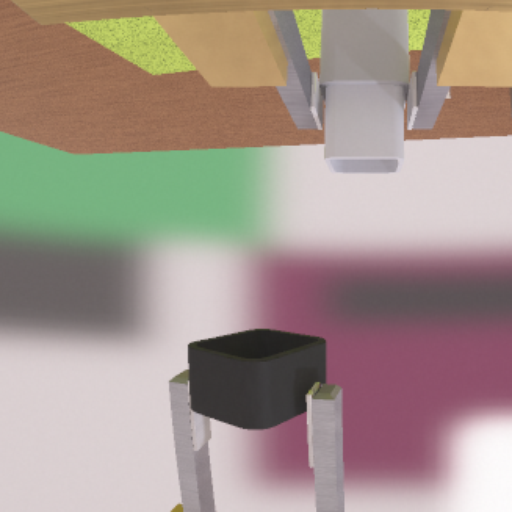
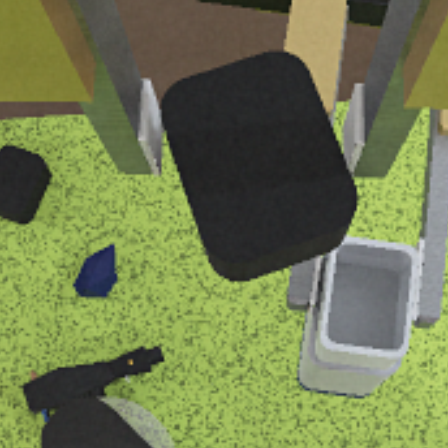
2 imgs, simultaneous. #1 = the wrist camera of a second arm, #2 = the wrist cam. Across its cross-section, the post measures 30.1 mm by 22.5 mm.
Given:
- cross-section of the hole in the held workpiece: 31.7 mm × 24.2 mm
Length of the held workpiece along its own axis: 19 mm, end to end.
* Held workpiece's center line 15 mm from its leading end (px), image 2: (257, 159)
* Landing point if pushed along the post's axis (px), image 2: (256, 252)
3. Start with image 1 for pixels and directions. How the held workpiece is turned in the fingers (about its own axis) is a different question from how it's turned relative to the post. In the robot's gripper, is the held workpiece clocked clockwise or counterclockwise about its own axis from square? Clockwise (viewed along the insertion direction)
Counterclockwise
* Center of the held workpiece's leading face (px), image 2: (257, 182)
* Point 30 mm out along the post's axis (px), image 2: (387, 267)
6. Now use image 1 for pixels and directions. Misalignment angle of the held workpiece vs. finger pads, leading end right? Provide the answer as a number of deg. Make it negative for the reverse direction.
0
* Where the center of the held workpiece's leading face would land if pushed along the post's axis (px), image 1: (261, 161)
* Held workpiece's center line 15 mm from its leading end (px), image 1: (259, 391)
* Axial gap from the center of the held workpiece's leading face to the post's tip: 53 mm
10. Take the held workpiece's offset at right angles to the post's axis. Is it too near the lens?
Yes
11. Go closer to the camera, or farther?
Farther.
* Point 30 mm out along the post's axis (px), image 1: (364, 266)
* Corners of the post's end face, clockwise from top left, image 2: (333, 234), (419, 246), (407, 360), (318, 348)
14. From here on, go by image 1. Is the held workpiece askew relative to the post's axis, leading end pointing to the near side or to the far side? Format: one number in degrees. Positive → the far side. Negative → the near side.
-3
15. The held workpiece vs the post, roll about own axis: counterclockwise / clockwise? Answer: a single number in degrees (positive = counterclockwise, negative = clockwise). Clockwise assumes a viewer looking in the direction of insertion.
28
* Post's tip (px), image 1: (364, 166)
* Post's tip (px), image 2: (370, 296)
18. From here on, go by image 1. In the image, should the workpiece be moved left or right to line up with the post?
Right
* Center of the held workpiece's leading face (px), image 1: (258, 342)
